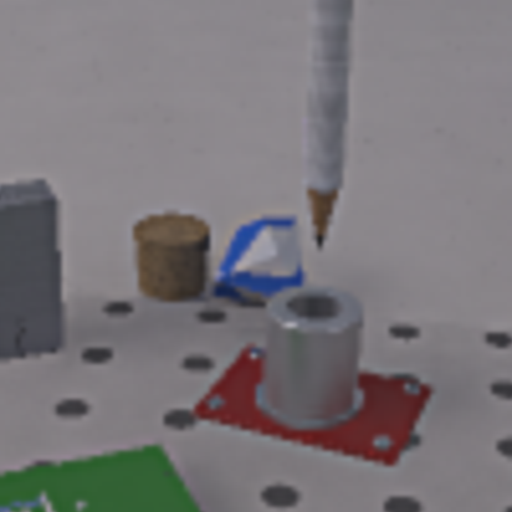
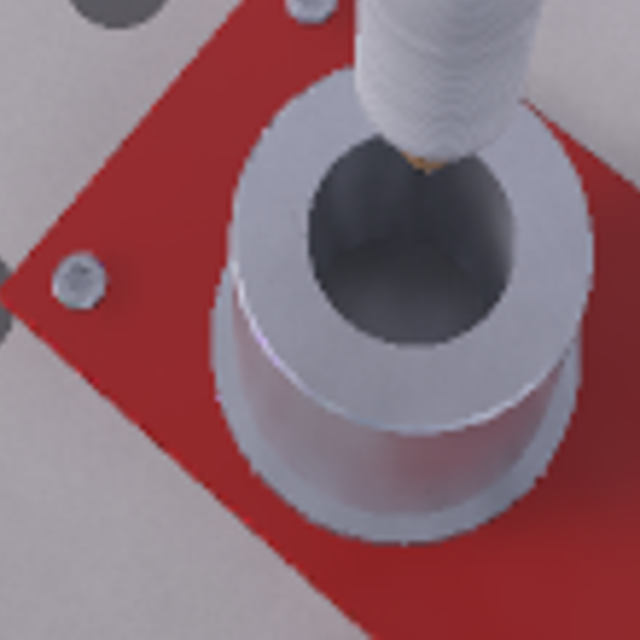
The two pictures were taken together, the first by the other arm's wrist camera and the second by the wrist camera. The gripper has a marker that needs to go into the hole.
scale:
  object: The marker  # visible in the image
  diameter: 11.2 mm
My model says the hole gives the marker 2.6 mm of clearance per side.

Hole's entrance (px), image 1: x=315, y=306
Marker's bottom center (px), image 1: x=319, y=247
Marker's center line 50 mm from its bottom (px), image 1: x=328, y=78
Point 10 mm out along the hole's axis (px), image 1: x=317, y=275
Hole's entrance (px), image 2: x=411, y=235
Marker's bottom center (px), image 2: x=423, y=168
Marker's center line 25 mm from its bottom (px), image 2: x=442, y=44
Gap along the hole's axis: 19.1 mm
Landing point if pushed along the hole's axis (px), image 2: x=411, y=245
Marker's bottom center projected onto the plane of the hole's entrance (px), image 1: x=316, y=307

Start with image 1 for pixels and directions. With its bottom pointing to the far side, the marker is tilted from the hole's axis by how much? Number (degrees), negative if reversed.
0

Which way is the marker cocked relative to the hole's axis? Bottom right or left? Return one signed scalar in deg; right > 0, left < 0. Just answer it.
0
